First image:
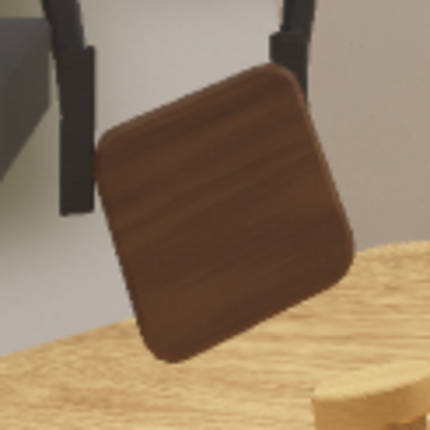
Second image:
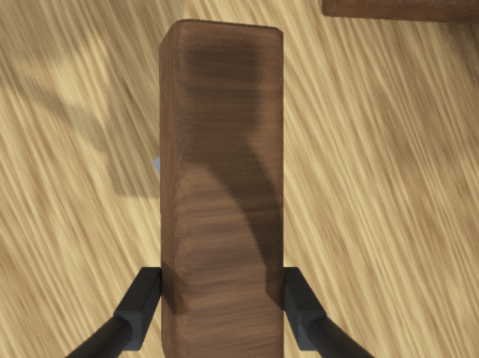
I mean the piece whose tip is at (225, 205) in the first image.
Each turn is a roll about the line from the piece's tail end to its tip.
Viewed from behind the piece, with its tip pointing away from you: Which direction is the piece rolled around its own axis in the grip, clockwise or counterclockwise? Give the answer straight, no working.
clockwise
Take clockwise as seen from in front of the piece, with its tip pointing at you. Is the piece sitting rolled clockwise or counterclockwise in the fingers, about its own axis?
counterclockwise
